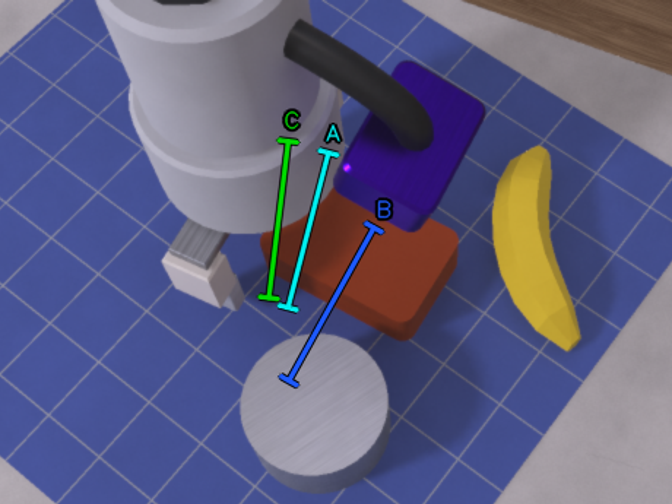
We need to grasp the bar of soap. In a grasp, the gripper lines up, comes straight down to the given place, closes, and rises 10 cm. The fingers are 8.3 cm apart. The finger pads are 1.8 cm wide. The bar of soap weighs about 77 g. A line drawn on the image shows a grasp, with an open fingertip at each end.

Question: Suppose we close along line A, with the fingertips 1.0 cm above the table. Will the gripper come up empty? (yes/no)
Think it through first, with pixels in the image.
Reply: Open fingertips: (288, 307) and (328, 152)
Way in: clear.
The fingers overlap it by 1.4 cm from their tips.
Width at the pads: 5.6 cm
Once gripped, the pads press on it about 10° from head-on.
Weight: about 77 g
Center of mass: (360, 251), 2.9 cm horizontally from the middle of where it's gripped
The pads can hold that.
Answer: no
